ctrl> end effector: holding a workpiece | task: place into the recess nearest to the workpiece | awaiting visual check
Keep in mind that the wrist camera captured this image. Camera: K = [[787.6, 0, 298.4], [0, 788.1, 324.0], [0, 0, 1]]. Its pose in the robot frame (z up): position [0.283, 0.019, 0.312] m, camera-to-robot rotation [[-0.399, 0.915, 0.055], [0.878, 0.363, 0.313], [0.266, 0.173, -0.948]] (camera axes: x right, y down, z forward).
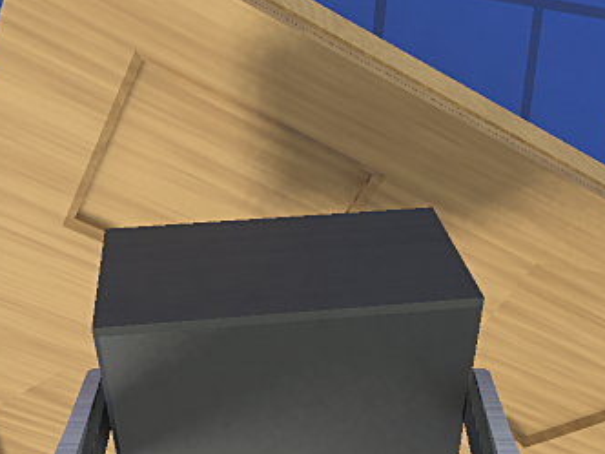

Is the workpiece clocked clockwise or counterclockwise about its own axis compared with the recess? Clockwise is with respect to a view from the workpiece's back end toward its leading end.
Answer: counterclockwise

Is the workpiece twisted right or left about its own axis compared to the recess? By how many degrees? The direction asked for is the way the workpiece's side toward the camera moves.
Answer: 29° left

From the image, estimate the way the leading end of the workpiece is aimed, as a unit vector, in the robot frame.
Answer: [-0.44, -0.08, -0.90]

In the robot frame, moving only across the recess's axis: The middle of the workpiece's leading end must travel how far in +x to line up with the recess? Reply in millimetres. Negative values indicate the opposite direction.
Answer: 6.0

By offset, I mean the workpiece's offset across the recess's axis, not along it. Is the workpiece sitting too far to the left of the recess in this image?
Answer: No

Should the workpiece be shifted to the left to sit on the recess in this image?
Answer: Yes

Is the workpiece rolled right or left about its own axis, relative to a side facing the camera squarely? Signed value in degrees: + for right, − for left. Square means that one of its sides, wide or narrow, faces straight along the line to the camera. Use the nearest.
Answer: 7

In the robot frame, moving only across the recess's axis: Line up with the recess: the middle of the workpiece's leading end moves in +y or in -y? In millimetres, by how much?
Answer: 9.9 mm -y

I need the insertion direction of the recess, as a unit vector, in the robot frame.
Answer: [-0.50, 0.00, -0.87]

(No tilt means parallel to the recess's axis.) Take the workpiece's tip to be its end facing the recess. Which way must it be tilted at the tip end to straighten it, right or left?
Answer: right

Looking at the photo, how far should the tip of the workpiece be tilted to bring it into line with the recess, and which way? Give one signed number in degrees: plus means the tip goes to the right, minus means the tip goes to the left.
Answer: 6°

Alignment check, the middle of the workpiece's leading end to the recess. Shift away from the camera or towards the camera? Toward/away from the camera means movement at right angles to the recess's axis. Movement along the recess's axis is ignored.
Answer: away

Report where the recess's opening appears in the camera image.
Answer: (221, 201)

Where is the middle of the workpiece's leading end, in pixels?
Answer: (274, 314)

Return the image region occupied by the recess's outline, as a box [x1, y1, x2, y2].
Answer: [72, 62, 374, 312]

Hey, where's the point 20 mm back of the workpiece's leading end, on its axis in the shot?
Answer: (287, 383)

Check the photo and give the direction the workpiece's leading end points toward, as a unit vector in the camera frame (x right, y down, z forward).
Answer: [-0.13, -0.58, 0.80]

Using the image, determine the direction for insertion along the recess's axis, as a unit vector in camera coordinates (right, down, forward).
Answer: [-0.03, -0.61, 0.79]

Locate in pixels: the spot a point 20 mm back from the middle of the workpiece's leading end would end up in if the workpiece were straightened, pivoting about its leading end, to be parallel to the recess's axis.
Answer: (275, 386)

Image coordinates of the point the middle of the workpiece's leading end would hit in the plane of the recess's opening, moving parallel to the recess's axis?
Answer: (272, 195)
